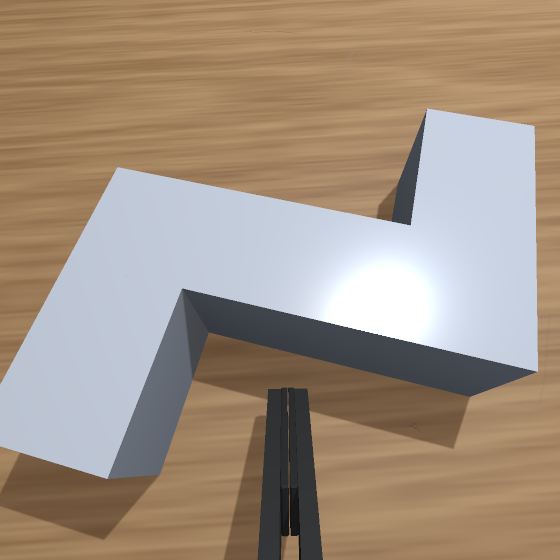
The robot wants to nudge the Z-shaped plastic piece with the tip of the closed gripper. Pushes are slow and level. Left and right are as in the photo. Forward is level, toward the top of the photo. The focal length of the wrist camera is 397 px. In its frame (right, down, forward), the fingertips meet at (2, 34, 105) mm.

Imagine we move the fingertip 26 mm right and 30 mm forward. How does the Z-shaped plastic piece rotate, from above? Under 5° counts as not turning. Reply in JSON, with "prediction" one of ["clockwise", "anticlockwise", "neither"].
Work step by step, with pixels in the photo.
The push goes from (288, 408) to (373, 300).
In the photo, it goes mostly up.
The center of mass is at (298, 285). Projected to the push's height, it's at (297, 296).
The push's line passes right of the center of mass.
Pushing up, right of the center of mass, turns it counterclockwise.
Answer: {"prediction": "anticlockwise"}

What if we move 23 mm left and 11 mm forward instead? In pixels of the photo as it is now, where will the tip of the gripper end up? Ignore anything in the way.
(203, 365)
